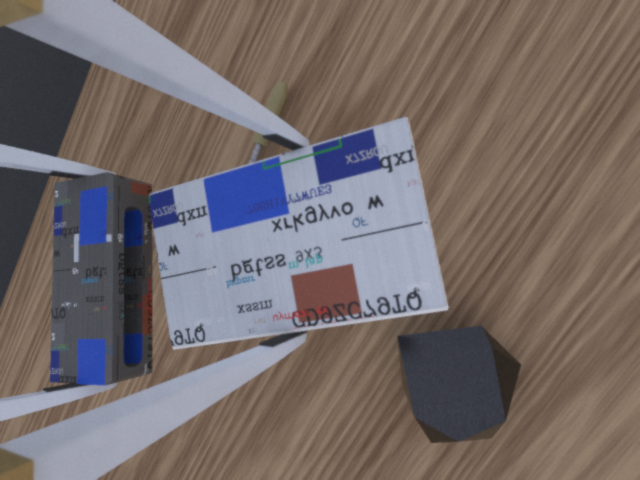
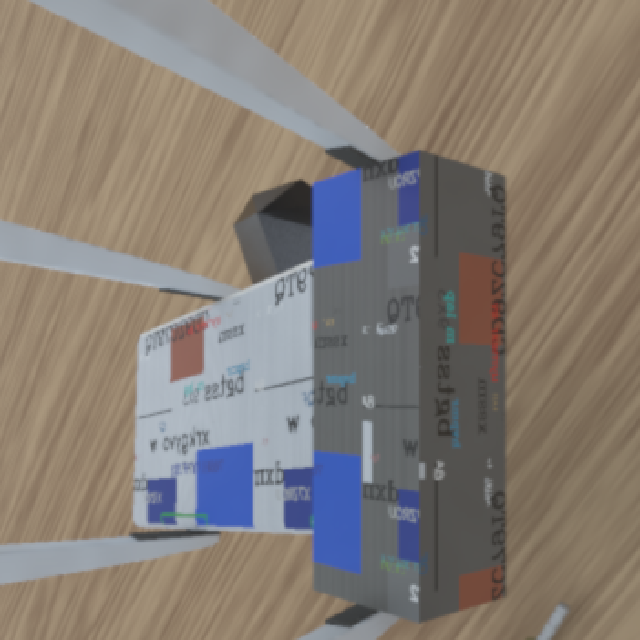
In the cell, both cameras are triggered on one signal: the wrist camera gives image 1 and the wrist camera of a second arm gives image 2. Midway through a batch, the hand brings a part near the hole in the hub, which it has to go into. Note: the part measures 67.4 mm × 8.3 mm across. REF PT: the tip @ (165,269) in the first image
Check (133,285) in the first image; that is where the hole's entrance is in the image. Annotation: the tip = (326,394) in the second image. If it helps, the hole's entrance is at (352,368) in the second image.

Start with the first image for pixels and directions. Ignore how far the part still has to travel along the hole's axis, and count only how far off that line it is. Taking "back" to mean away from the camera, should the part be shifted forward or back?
forward
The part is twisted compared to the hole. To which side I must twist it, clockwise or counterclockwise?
Clockwise
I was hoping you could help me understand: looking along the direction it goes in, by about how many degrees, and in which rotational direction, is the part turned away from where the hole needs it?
4° counterclockwise
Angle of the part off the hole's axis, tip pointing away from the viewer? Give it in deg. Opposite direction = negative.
-3
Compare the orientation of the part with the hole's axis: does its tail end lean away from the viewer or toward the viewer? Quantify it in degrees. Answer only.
away, 3 degrees
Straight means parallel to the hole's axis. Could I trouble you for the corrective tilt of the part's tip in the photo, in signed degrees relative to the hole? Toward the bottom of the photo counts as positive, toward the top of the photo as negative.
-7°
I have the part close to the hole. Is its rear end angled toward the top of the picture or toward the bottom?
Top
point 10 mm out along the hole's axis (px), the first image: (151,284)
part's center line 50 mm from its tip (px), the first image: (268,246)
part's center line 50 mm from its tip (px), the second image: (229,413)
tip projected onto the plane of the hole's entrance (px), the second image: (365,395)
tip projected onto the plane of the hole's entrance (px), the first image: (140,271)
